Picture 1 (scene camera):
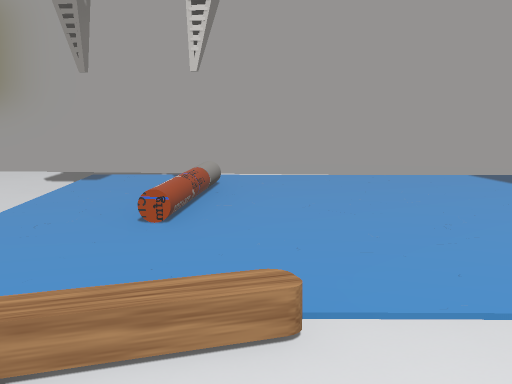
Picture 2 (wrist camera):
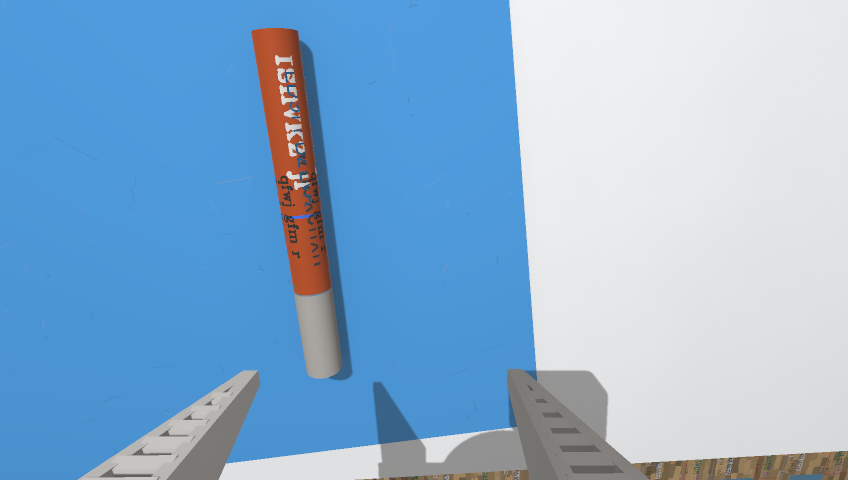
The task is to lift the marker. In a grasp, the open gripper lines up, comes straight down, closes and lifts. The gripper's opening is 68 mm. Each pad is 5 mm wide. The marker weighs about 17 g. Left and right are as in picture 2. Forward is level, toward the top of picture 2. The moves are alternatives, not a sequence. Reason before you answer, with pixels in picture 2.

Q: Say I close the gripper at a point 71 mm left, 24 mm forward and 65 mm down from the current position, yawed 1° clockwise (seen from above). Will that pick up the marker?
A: Open fingertips: (134, 224) and (304, 227)
Their height above the table: 10 mm
Way in: a finger hits the marker at (301, 236).
Answer: No.

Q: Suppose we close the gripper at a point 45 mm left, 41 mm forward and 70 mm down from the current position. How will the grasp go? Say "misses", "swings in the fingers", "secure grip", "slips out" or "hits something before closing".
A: Open fingertips: (197, 181) and (367, 181)
Their height above the table: 6 mm
Way in: clear.
The fingers overlap it by 11 mm from their tips.
Width at the pads: 16 mm
Once gripped, the pads press on it about 5° from head-on.
Weight: about 17 g
Center of mass: (303, 222), 16 mm horizontally from the middle of where it's gripped
The pads can hold that.
Answer: secure grip

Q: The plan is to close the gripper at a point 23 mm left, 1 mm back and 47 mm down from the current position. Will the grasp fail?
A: Open fingertips: (244, 302) and (423, 302)
Their height above the table: 29 mm
Way in: clear.
Between the pads: nothing. They close 13 mm short of it.
Answer: Yes
